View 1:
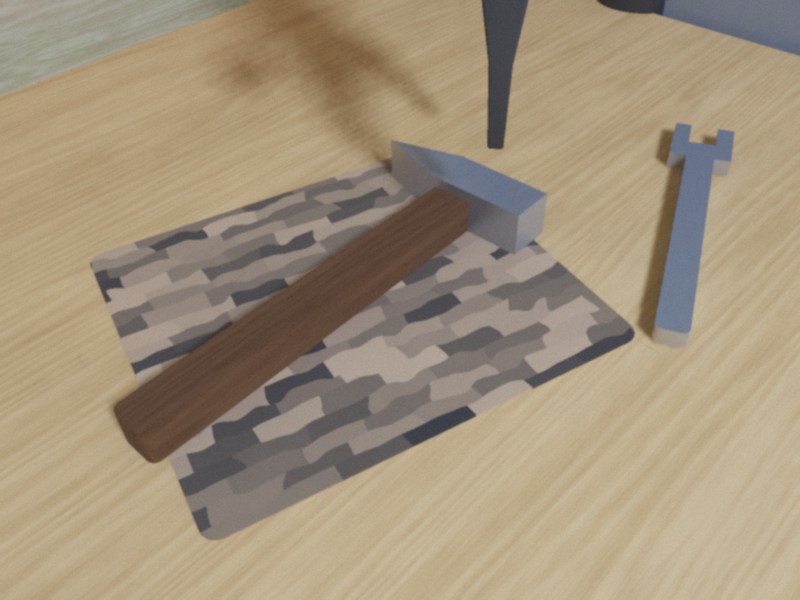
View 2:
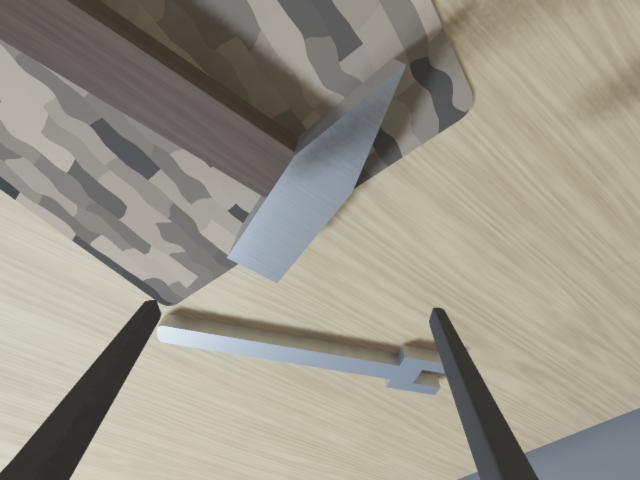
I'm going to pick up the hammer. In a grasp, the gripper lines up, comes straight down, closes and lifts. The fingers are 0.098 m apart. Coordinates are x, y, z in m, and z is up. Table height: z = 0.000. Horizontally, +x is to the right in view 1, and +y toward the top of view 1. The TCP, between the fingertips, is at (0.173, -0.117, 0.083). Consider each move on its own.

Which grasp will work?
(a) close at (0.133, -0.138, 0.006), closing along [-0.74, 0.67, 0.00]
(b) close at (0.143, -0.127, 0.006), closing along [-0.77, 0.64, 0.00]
(a)
